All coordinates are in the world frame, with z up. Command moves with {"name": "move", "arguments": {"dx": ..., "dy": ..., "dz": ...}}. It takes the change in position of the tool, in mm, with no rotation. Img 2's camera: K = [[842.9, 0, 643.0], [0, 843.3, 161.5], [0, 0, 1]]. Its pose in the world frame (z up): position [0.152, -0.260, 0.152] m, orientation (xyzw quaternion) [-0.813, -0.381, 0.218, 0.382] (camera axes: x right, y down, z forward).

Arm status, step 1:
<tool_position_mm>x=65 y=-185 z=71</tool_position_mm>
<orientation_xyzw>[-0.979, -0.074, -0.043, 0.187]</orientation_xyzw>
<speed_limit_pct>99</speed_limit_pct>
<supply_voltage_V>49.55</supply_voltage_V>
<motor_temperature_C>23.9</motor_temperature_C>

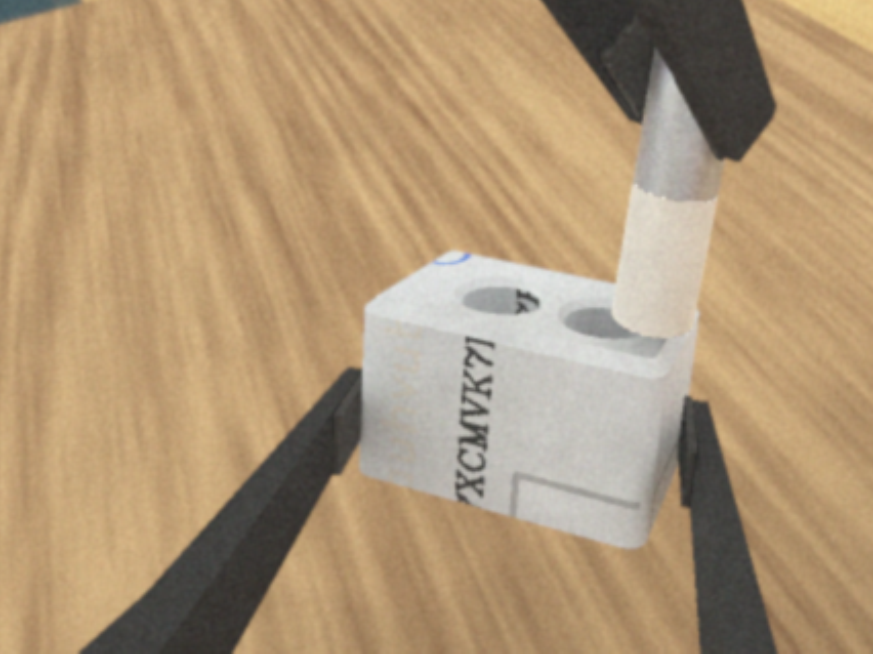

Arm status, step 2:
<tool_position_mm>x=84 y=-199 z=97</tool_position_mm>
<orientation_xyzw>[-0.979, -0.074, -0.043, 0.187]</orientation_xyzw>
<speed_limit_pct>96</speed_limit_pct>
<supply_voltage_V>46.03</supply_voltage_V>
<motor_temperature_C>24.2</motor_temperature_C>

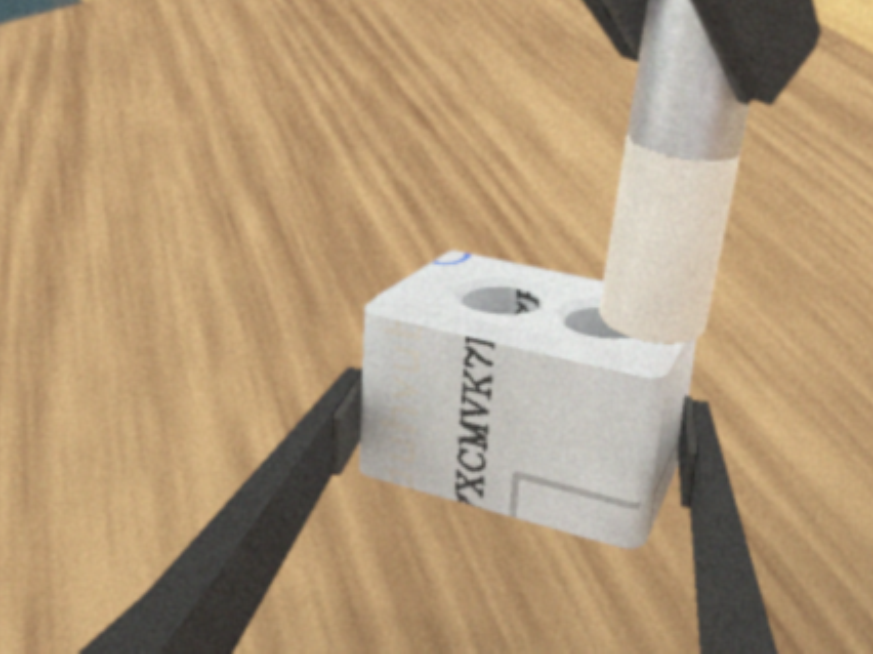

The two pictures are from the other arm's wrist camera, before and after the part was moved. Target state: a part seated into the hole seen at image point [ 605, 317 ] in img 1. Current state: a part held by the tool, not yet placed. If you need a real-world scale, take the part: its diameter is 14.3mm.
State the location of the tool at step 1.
x=65 y=-185 z=71
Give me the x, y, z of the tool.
x=84 y=-199 z=97
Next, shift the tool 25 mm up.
{"name": "move", "arguments": {"dx": 0, "dy": 0, "dz": 25}}
